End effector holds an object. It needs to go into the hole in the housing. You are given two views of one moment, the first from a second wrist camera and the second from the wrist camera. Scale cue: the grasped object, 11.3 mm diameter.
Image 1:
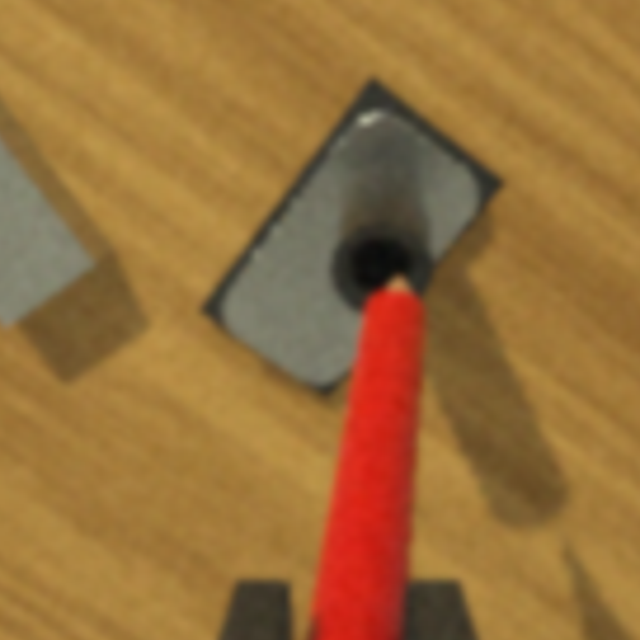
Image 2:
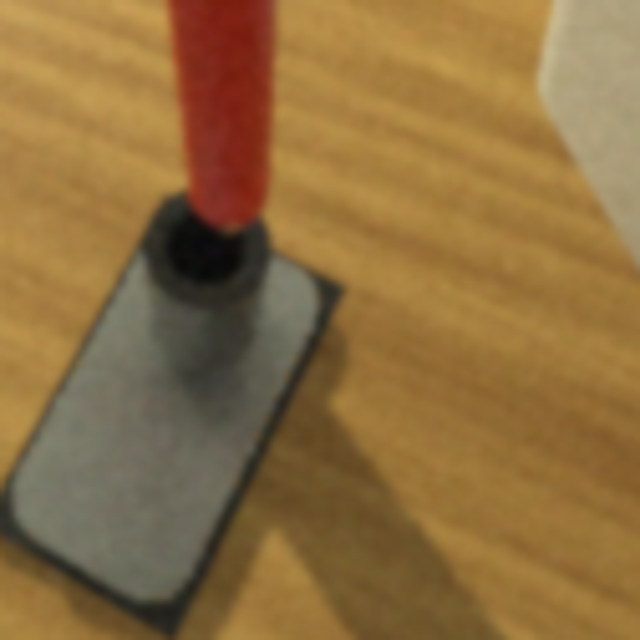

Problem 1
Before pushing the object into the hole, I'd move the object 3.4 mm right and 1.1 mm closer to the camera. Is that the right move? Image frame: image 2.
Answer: Not yet. That move goes the wrong way. Tilt the object's tail end 2° right, pivoting on its leading end. Move the object 3.4 mm left and 1.1 mm closer to the camera. Then guide it straight in.
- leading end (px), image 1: [399, 279]
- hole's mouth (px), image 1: [381, 271]
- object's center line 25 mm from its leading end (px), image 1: [393, 330]
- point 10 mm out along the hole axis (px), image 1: [380, 289]
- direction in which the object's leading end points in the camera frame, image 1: [0.08, -0.46, 0.89]
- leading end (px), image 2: [231, 231]
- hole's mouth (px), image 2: [207, 246]
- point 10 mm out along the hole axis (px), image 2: [208, 226]
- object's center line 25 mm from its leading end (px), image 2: [228, 174]
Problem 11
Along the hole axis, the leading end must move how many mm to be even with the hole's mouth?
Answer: Can't tell exactly at this size: roughly 0 to 21 mm. A closer look would settle it.
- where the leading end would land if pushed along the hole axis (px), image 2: [229, 241]
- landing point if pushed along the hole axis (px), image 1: [399, 270]
